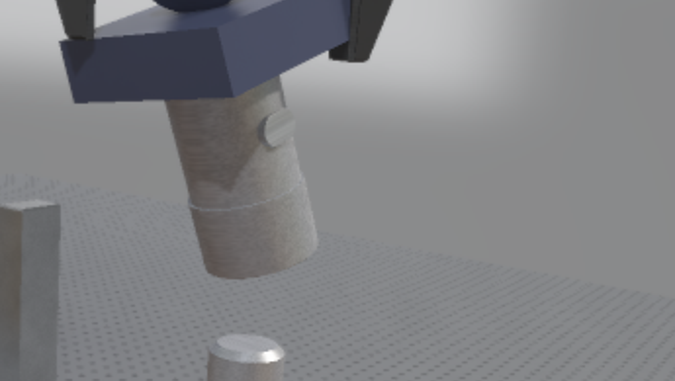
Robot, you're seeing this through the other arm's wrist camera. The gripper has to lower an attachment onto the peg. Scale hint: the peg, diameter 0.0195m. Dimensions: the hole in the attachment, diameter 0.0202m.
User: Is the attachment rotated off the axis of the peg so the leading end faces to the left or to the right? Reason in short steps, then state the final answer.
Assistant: Leading end at (261, 254)
50 mm back along its center line: (214, 56)
If it were straight, that would be at (277, 49)
The difference has a component of 61.6 px to the left
At about 4.3 px/mm, that's 61.6 / 4.3 = 14.3 mm
Its back end leans asin(14.3 / 50) = 17° that way, so its leading end points to the right
So: Right

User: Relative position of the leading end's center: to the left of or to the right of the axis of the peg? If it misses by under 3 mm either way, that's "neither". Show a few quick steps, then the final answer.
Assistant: Leading end at (261, 254), peg at (247, 343)
Gap along the axis ≈ 23.5 mm
Pushed straight on, it lands at (254, 344)
Its miss has a component of 7.1 px to the right
Scale that way ≈ 3.92 px/mm
Offset = 7.1 / 3.92 = 1.8 mm
So: neither

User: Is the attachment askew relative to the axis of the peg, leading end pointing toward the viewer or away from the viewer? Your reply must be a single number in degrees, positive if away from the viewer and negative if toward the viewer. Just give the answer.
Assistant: +10

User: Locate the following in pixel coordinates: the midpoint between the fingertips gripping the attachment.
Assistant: (218, 50)

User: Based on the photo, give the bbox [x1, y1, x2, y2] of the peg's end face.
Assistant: [217, 334, 277, 352]

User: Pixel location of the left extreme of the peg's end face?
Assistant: (217, 340)

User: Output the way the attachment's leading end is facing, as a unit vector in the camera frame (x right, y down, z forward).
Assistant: [0.20, 0.89, 0.41]
